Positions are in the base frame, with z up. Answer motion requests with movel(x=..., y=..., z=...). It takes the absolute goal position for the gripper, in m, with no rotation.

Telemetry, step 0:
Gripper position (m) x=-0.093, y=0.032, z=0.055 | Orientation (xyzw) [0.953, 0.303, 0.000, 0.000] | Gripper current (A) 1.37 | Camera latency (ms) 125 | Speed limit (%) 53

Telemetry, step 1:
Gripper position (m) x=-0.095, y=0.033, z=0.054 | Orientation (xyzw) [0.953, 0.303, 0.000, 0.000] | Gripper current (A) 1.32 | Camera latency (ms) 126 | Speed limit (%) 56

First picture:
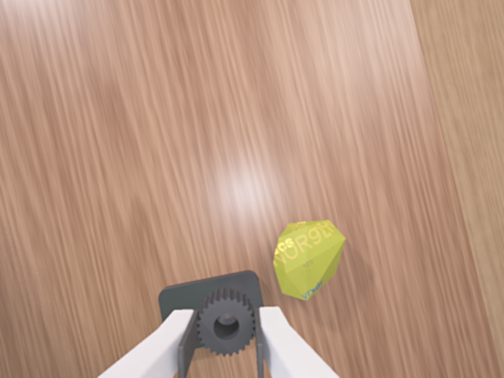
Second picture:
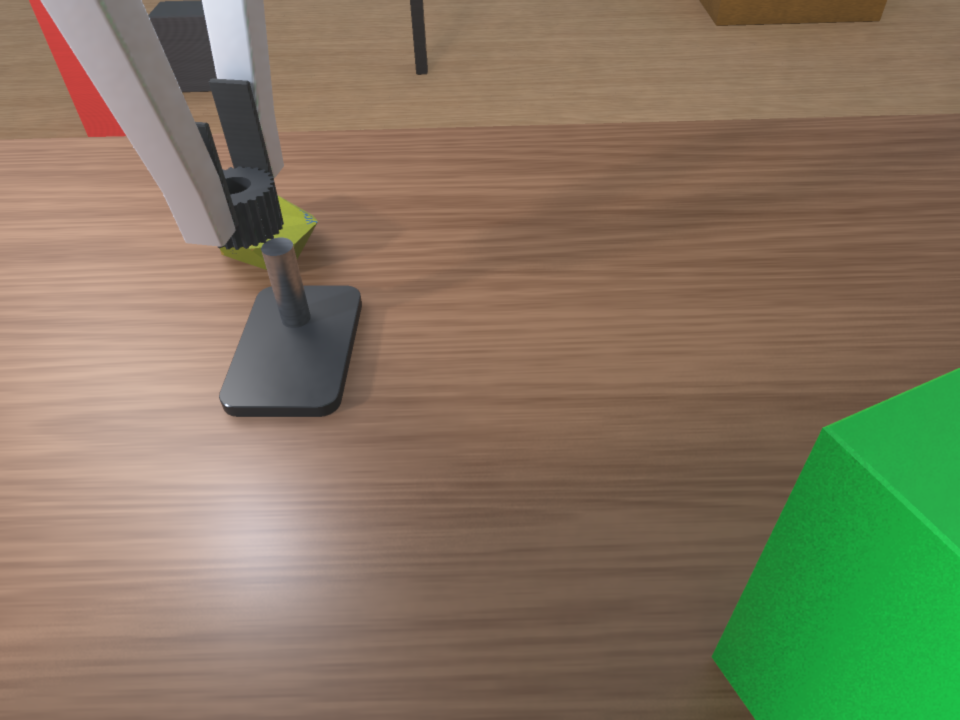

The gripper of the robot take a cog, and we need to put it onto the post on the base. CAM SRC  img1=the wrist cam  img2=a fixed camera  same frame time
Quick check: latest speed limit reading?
56%

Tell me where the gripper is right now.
x=-0.095, y=0.033, z=0.054
